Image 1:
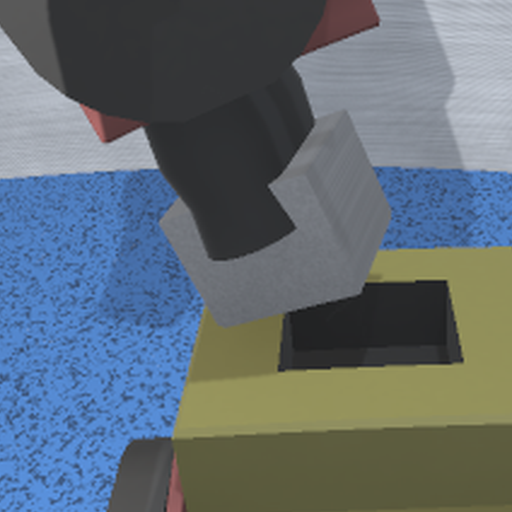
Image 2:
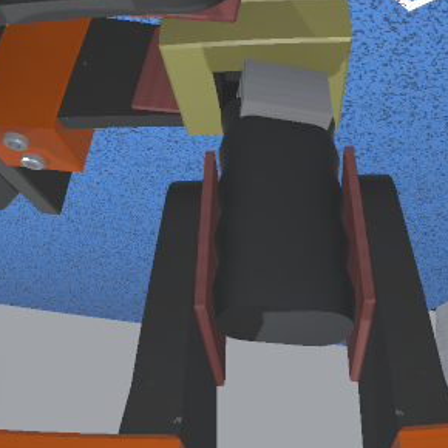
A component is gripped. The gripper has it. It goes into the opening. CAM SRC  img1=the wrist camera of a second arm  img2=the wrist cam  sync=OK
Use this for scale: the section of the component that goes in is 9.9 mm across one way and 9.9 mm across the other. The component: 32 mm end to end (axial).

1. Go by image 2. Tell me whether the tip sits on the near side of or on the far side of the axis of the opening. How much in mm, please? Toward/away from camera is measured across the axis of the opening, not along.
4 mm to the near side

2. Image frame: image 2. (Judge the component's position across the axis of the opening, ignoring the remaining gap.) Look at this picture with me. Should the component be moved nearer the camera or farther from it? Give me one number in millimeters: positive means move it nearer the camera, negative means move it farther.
-4 mm

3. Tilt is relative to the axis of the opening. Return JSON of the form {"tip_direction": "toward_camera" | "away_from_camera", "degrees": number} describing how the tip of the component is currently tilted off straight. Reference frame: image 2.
{"tip_direction": "away_from_camera", "degrees": 20}

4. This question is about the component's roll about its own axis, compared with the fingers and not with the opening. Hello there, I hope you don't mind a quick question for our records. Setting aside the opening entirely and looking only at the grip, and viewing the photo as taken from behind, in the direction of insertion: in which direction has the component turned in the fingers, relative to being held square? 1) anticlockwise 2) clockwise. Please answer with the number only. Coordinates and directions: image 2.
2

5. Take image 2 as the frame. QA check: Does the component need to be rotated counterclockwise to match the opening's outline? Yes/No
Yes

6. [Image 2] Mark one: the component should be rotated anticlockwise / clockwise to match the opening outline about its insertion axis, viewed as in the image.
anticlockwise
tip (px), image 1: [310, 271]
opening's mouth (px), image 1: [368, 321]
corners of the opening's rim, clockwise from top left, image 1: [286, 286], [447, 279], [464, 363], [277, 371]
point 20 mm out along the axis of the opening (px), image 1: [352, 11]
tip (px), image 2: [277, 95]
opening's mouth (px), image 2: [259, 93]
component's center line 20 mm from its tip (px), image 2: [281, 219]
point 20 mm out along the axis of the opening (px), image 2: [262, 238]
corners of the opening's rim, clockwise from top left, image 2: [212, 72], [302, 68], [301, 113], [221, 116]
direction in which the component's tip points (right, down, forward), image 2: [-0.02, -0.81, 0.58]
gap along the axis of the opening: 3 mm
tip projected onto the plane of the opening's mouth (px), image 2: [276, 77]
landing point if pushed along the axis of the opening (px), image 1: [313, 307]

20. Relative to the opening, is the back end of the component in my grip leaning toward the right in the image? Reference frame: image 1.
No
